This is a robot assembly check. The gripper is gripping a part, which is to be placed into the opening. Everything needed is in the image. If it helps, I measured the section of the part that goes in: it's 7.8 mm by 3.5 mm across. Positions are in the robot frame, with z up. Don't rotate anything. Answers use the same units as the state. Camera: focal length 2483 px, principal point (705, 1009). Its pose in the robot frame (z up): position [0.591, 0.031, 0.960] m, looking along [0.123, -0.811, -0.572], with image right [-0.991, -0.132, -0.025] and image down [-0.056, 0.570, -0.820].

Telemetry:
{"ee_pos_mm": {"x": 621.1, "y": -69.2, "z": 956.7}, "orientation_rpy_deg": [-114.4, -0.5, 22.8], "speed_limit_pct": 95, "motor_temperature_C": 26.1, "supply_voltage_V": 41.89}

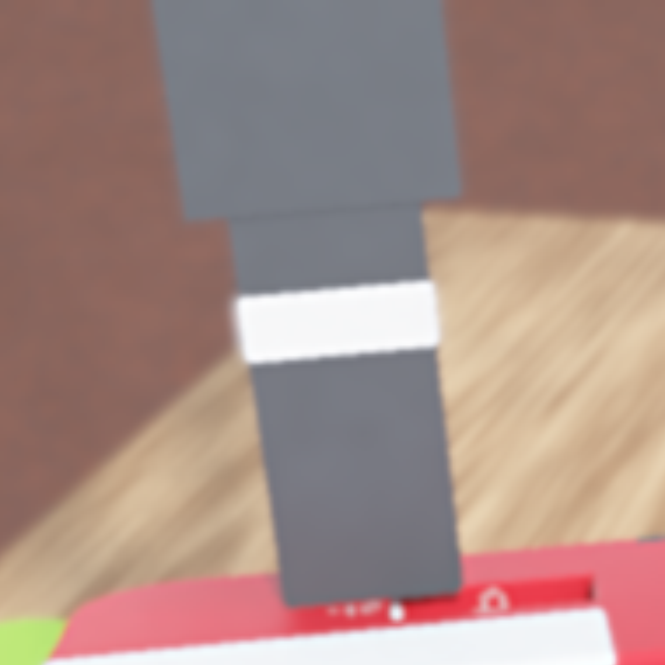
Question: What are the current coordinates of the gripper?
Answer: {"x": 621.1, "y": -69.2, "z": 956.7}
